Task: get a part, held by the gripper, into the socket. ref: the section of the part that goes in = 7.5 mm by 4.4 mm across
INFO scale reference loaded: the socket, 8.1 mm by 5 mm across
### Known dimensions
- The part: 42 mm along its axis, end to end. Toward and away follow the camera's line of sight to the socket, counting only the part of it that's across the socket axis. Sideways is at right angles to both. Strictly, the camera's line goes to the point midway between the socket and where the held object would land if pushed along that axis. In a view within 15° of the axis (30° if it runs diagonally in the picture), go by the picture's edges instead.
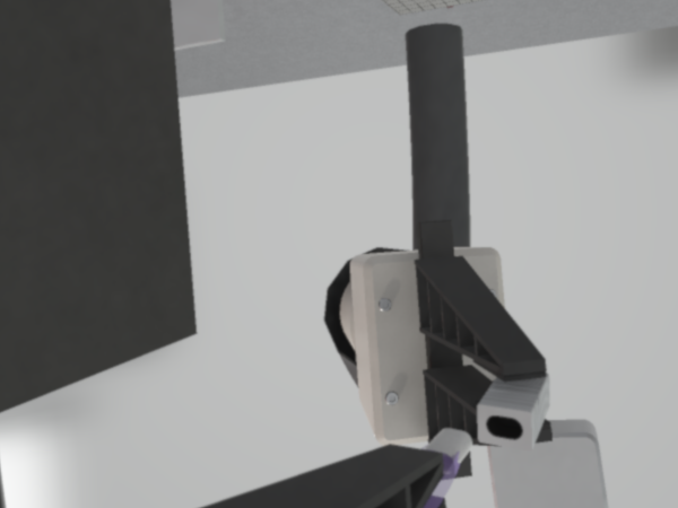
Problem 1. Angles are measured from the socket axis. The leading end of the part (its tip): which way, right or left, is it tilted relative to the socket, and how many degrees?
Right, 4°
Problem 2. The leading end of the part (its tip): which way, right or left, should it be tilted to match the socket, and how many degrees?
Left, 4°
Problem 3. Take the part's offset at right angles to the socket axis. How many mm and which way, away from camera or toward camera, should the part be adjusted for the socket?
4.5 mm toward the camera.
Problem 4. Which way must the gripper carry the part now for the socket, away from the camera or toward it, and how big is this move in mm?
Toward the camera, 4.5 mm.
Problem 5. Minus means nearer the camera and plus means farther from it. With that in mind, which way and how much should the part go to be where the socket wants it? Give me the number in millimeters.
-4.5 mm
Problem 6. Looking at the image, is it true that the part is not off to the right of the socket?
Yes
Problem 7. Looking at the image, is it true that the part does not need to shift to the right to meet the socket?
No
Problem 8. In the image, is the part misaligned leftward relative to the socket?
Yes
